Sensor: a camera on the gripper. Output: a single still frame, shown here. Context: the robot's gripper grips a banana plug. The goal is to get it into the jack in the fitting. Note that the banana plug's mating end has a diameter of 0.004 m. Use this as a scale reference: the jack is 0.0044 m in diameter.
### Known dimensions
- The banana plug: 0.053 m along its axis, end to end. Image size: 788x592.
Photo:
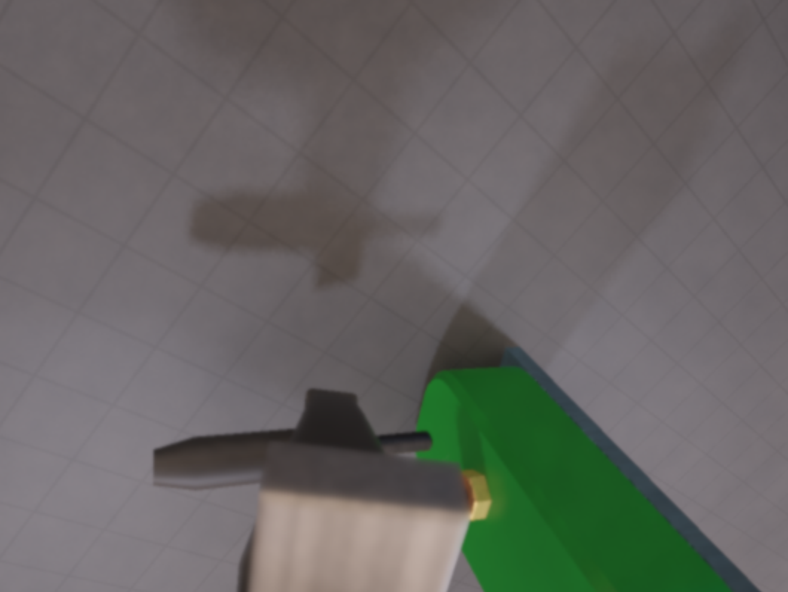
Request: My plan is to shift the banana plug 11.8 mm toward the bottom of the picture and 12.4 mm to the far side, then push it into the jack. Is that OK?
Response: Yes. It's already straight, so go ahead.
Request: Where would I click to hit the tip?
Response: [429, 440]
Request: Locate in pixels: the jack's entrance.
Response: [463, 495]
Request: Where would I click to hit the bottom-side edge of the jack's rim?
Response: [465, 505]
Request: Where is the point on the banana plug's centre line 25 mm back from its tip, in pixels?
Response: [309, 452]
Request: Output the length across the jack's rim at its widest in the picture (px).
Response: 21
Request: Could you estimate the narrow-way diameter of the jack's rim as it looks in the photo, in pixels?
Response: 9
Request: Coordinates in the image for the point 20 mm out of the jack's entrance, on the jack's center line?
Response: [379, 506]
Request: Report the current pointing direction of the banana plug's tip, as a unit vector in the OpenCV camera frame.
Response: [0.95, -0.01, 0.31]
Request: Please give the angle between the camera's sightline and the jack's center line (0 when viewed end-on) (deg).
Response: 62
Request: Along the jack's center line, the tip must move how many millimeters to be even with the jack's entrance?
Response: 12.1 mm
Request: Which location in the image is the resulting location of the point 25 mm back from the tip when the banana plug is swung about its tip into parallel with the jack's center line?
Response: [310, 452]
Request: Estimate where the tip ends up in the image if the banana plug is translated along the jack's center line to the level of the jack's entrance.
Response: [481, 435]
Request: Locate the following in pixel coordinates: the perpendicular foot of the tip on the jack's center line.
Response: [413, 502]
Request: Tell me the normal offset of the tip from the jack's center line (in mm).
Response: 17.1
